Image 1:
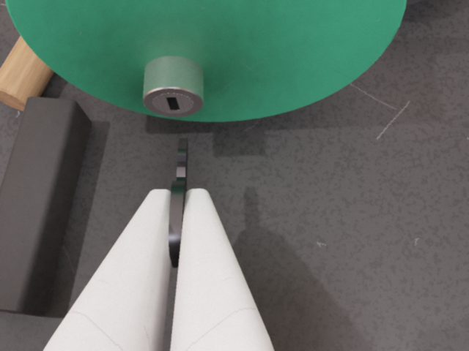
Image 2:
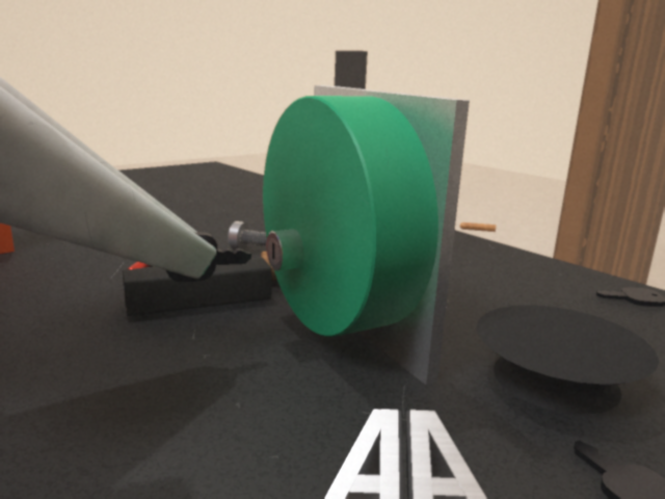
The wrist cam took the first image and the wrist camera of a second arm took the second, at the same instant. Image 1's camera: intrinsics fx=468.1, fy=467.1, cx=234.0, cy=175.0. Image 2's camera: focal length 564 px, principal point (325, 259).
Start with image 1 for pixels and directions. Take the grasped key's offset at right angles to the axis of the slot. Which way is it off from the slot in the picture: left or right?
Right

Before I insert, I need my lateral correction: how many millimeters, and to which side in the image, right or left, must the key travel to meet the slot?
4.0 mm, left

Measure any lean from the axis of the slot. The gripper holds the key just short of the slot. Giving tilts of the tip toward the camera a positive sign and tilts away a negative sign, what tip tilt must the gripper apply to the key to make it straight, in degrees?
+6°

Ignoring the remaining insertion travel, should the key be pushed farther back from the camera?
Yes.
